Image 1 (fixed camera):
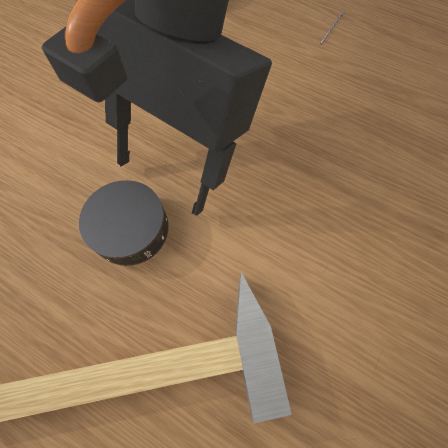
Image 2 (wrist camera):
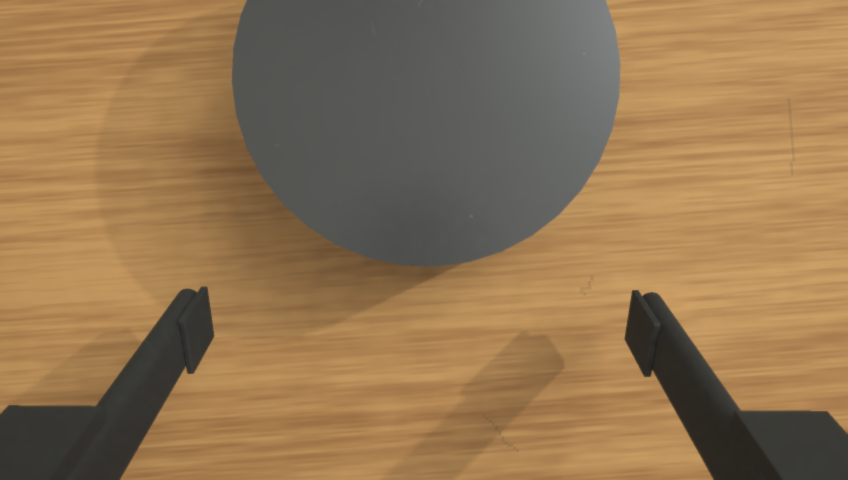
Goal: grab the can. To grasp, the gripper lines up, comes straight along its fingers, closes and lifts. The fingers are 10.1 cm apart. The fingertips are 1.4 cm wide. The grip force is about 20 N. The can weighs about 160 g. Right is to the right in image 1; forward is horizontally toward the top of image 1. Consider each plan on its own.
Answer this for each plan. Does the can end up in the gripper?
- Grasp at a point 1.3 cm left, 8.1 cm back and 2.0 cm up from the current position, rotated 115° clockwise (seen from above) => No.
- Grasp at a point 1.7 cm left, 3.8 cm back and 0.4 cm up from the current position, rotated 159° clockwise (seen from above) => No.
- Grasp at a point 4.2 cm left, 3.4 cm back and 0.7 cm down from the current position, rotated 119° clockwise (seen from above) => Yes.
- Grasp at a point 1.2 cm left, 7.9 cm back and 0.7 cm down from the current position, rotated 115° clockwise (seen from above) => No.
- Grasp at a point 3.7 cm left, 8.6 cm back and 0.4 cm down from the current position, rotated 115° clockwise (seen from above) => No.
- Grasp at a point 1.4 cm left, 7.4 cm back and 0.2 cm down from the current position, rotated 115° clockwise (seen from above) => No.
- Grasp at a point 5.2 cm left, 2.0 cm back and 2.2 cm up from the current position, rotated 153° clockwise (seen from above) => No.
